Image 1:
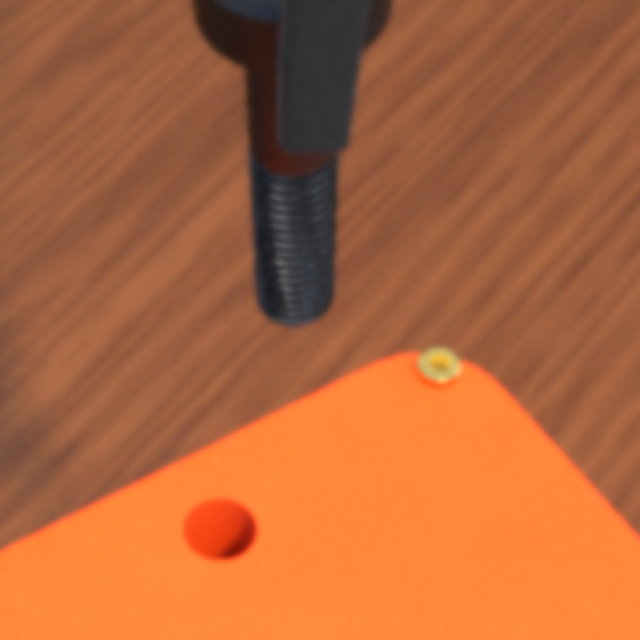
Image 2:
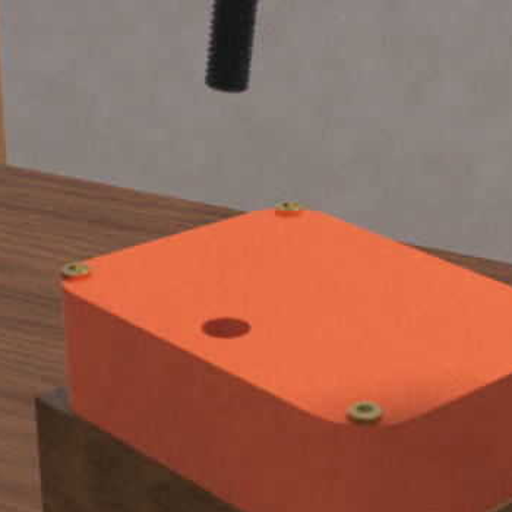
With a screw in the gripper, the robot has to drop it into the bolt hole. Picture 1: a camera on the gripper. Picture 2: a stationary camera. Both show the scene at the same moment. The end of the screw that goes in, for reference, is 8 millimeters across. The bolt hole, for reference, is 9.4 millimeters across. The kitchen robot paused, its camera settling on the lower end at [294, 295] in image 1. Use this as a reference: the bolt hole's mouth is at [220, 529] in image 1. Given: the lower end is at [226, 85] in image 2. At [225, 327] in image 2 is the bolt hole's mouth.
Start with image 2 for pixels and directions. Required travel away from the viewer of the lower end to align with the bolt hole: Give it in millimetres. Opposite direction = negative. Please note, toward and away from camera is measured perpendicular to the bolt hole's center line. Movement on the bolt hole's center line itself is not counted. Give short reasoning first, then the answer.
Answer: Image 2: lower end at [226, 85], bolt hole at [225, 327]
Image 1: lower end at [294, 295], bolt hole at [220, 529]
Let g be the gap along the axis, d the offset away from image 2's camera, and s the offset to the right in image 2
s ≈ 0.6 mm
In image 2 it looks 43.2 mm out along the axis: 0.91 g + 0.42 d = 43.2
In image 1 it looks 7.0 mm across the axis (right is positive): 0.99 d - 0.13 s = 7.0
Solving: g = 44.2 mm, d = 7.1 mm
Answer: -7.1
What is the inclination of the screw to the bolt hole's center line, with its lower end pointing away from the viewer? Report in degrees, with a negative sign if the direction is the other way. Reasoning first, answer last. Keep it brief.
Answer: If it were straight, the screw would be seen about 74° from end-on
It's seen about 72° from end-on
Its rear end leans 74 - 72 = 2° toward the viewer, so its lower end points away from the viewer
Answer: 2
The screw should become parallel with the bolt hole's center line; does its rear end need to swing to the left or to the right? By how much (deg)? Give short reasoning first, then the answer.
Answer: Lower end at [226, 85]
10 mm back along its center line: [232, 31]
If it were straight, that would be at [225, 30]
The difference has a component of 6.4 px to the right
At about 5.77 px/mm, that's 6.4 / 5.77 = 1.1 mm
Its rear end leans asin(1.1 / 10) = 6° that way, so its lower end points to the left
Answer: left, 6°
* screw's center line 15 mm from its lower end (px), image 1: [293, 193]
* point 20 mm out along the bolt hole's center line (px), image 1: [221, 432]
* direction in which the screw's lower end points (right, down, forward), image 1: [0.06, 0.39, 0.92]
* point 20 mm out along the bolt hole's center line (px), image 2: [224, 227]
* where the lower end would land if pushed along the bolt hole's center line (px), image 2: [228, 312]
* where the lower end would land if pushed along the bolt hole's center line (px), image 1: [276, 540]
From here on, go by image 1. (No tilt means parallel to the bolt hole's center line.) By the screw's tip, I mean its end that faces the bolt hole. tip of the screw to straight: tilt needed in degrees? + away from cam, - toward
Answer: -6°
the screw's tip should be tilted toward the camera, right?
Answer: yes
